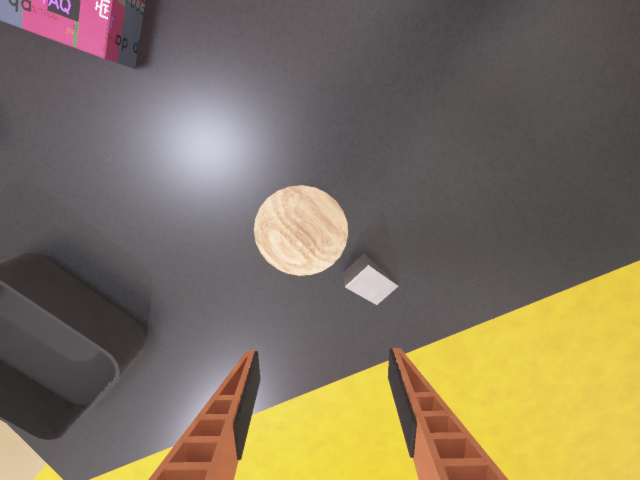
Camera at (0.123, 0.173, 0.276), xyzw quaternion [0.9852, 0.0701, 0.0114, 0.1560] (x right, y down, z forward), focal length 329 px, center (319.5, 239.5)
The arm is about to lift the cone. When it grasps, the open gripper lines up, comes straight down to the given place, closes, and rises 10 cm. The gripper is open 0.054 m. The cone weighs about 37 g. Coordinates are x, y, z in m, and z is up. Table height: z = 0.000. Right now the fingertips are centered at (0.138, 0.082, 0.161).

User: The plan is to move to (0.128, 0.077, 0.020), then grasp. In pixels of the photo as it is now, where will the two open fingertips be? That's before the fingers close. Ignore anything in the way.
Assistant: (276, 255) and (341, 254)

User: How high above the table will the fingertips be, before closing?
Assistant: 0.020 m

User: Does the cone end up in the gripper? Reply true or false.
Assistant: false
